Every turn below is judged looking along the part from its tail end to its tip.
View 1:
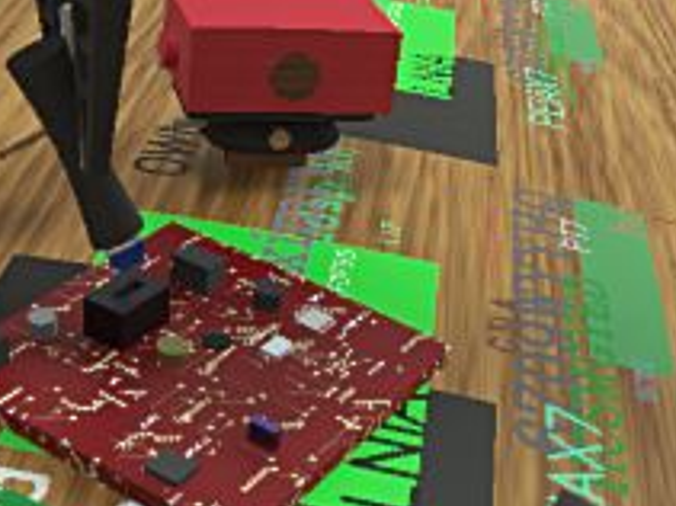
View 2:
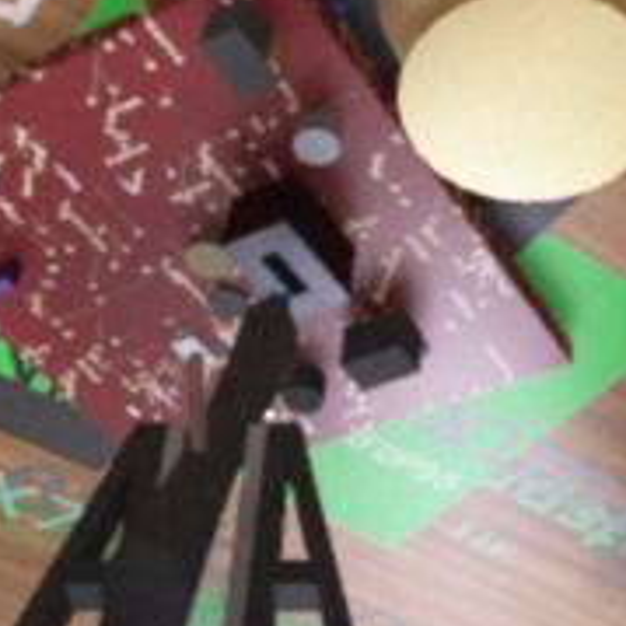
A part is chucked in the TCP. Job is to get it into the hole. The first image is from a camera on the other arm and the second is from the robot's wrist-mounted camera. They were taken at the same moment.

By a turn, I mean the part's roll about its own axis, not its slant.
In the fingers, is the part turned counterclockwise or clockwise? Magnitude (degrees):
1° clockwise
